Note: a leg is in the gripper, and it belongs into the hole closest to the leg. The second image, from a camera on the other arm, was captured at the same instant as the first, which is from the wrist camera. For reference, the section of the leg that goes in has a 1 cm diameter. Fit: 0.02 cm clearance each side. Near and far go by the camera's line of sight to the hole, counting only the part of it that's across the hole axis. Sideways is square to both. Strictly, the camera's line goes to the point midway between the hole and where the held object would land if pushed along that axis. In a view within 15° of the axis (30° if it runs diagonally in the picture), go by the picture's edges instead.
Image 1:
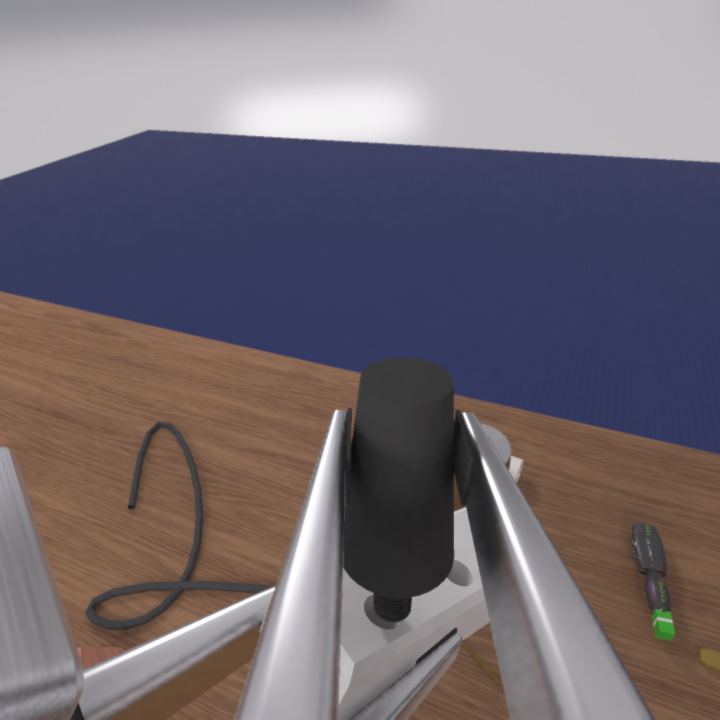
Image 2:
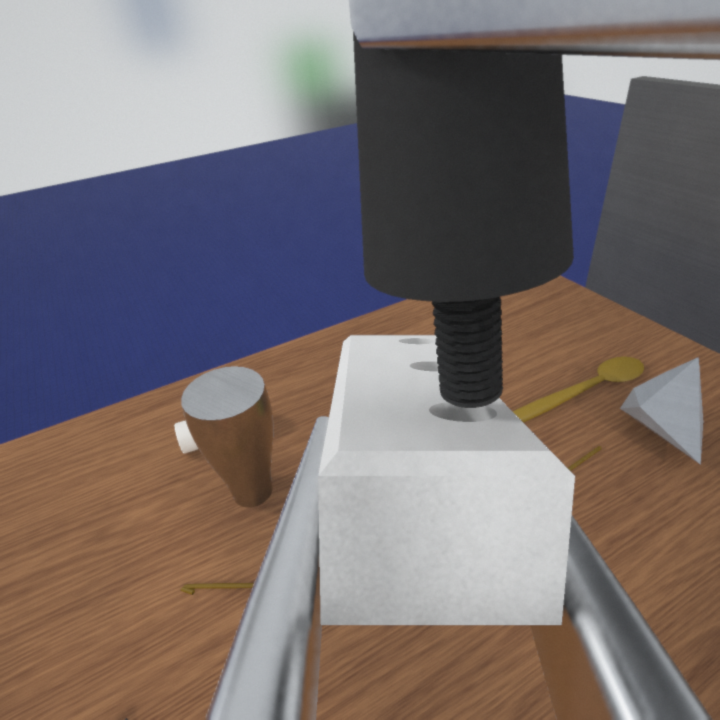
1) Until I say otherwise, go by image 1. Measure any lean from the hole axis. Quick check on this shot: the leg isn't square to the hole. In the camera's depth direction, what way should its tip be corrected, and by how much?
Toward the camera, 12°
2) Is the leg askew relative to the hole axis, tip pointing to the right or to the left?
right
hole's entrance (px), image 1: (382, 611)
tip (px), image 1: (392, 606)
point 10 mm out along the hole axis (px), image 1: (396, 584)
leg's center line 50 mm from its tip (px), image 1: (402, 452)
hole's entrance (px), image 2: (462, 411)
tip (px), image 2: (471, 391)
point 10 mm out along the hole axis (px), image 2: (465, 348)
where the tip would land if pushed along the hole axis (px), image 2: (470, 409)
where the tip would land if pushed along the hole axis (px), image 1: (388, 614)
